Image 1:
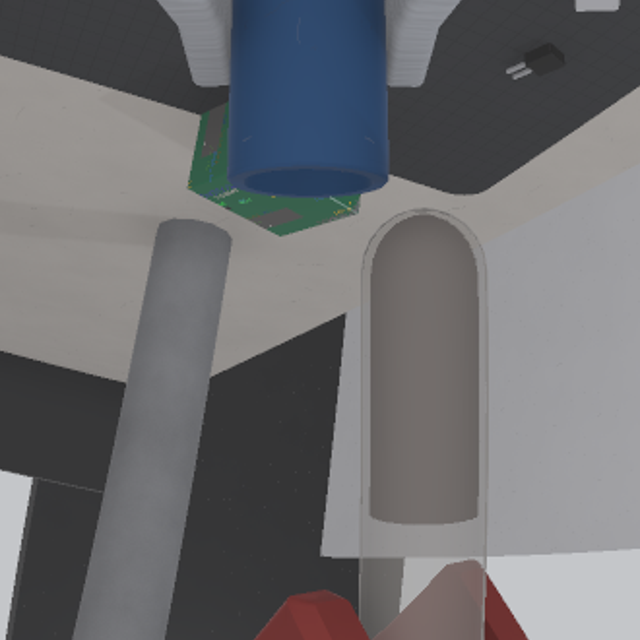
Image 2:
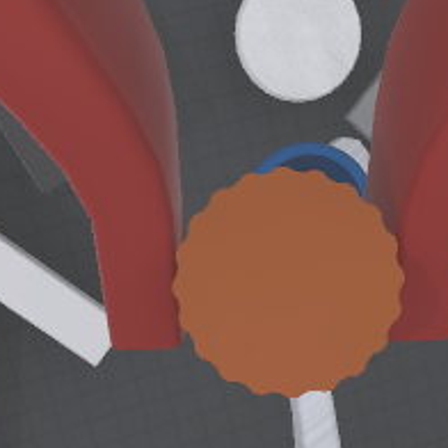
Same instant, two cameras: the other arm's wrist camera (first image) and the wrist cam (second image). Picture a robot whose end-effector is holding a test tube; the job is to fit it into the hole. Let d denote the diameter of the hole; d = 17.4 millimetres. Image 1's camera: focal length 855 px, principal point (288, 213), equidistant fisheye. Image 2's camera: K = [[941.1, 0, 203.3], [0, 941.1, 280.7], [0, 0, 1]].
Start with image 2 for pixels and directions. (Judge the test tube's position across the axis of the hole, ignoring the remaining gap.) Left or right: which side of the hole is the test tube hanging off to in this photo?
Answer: left
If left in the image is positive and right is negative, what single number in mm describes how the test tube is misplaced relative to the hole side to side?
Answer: +8.7 mm
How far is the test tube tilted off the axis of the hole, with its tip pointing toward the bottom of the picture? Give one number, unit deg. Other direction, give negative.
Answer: 0
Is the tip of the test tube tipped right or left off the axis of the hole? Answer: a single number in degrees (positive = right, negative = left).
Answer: 0
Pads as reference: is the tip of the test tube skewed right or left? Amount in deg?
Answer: 0 degrees
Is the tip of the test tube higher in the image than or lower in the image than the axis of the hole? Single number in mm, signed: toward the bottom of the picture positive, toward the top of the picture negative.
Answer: 12.7
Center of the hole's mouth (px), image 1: (308, 183)
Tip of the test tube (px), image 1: (423, 210)
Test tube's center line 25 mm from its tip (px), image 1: (424, 407)
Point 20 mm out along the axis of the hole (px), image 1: (307, 334)
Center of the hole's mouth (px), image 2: (310, 206)
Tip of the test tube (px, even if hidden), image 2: (258, 283)
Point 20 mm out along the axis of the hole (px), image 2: (323, 195)
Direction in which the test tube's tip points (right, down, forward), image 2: [0.02, 0.00, 1.00]
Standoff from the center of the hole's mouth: 4.4 mm
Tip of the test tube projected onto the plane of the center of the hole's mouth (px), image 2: (257, 283)
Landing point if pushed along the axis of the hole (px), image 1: (422, 176)
